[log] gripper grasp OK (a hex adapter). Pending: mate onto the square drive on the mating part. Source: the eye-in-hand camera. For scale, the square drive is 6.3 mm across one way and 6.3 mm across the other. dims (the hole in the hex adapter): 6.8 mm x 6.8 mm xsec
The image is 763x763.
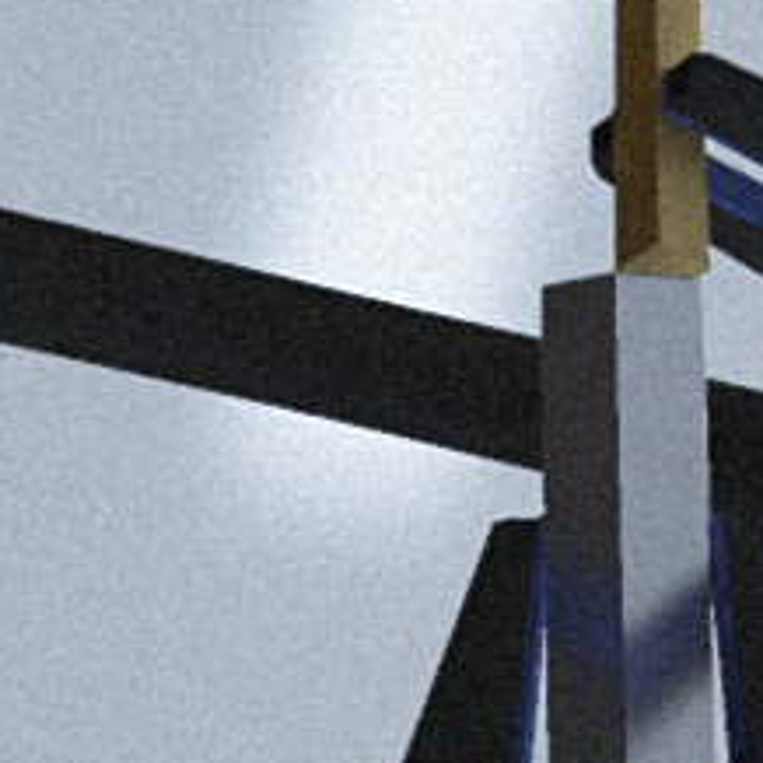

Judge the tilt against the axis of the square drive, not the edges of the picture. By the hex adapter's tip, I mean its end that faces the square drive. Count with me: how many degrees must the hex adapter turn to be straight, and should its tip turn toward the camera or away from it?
20 degrees, away from the camera.
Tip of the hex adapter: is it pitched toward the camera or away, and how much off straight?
Toward, 20°
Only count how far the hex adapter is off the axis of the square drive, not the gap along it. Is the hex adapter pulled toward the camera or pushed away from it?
pulled
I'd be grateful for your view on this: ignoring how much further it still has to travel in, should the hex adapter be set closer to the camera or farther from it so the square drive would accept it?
farther
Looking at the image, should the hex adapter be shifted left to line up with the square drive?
No
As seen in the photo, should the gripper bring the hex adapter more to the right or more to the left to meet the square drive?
It should bring it more to the right.
